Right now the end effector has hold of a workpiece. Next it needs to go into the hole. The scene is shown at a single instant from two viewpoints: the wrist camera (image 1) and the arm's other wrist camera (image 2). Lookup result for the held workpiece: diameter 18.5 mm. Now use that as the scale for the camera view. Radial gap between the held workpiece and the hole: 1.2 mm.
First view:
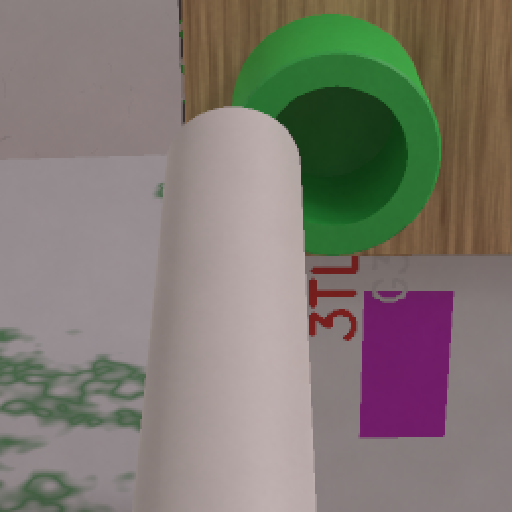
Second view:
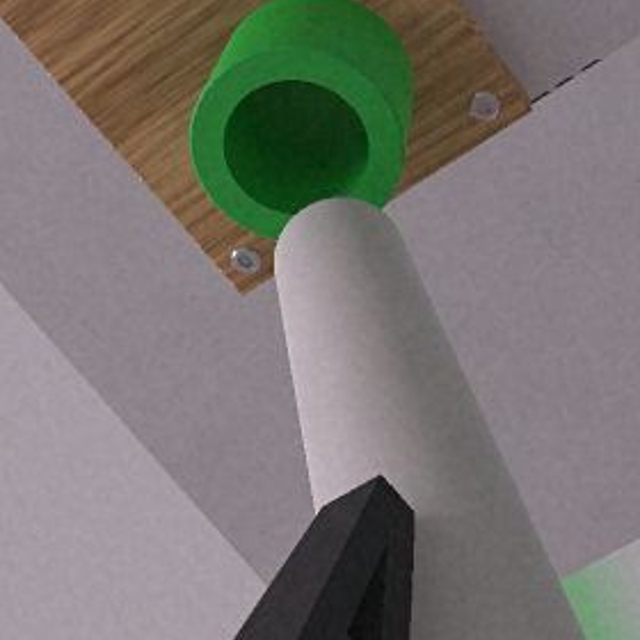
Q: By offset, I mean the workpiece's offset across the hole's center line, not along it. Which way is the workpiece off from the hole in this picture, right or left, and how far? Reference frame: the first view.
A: Left, 14 mm
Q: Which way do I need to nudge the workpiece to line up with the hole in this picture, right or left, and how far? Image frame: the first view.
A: Right, 14 mm
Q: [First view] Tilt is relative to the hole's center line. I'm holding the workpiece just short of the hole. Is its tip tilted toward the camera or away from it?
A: Toward the camera.
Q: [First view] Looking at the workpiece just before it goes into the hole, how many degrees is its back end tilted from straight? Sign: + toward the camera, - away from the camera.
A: -15°
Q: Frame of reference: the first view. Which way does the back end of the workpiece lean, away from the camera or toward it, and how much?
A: Away from the camera, 15 degrees.
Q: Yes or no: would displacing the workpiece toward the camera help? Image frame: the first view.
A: No
